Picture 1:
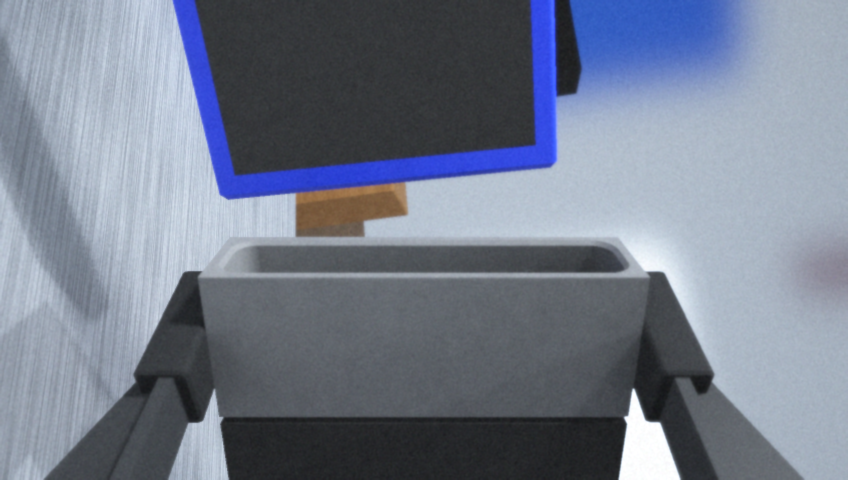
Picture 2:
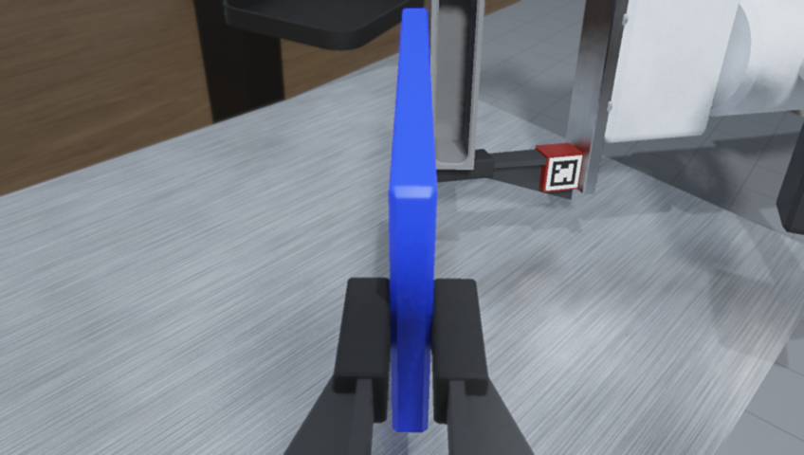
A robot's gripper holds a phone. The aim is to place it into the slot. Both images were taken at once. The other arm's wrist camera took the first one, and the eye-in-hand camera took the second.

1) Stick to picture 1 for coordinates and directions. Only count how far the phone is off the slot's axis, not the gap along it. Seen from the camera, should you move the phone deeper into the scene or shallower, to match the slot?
Shallower
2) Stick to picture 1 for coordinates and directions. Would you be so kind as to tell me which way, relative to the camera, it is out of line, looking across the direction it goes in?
Away from the camera
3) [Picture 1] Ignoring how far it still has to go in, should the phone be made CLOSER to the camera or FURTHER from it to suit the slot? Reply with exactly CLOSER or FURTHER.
CLOSER
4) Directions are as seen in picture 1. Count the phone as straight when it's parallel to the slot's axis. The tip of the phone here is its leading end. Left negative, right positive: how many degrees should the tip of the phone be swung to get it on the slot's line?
-5.9°
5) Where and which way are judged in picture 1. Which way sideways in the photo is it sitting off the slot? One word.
left
